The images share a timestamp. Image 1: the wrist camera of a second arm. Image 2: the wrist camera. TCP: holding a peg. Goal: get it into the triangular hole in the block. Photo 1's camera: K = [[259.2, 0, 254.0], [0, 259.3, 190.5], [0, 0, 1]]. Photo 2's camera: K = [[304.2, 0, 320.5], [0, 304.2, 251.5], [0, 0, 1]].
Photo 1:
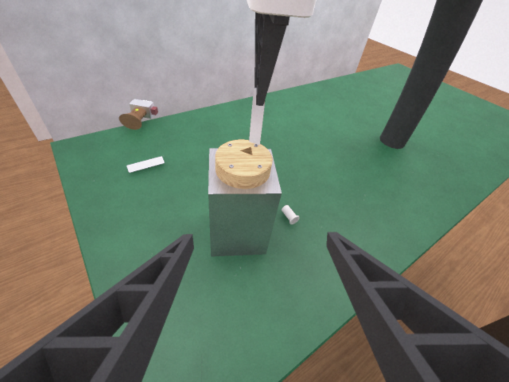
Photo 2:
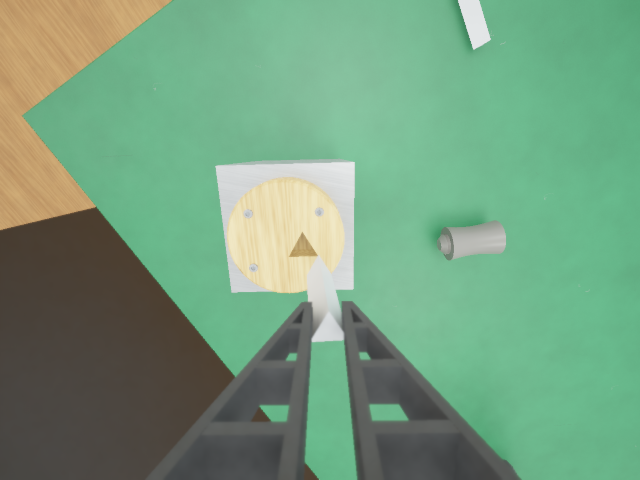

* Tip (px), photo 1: (255, 141)
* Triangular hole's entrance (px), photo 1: (247, 150)
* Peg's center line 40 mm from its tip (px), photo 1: (259, 107)
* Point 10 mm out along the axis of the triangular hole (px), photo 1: (248, 143)
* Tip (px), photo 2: (318, 268)
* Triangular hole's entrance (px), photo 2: (303, 248)
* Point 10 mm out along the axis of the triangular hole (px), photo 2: (302, 254)
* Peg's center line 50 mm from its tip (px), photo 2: (326, 317)
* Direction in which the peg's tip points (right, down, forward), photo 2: [-0.06, -0.30, 0.95]
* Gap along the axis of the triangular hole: 0.0063 m
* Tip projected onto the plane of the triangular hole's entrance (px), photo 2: (318, 264)
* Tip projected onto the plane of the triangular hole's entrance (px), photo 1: (255, 146)
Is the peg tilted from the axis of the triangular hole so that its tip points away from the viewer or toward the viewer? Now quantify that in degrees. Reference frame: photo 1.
Toward, 3°
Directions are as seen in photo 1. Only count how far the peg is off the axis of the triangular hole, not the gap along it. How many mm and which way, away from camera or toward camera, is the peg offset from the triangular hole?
9.4 mm away from the camera.
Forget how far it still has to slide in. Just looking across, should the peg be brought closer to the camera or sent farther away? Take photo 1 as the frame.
closer
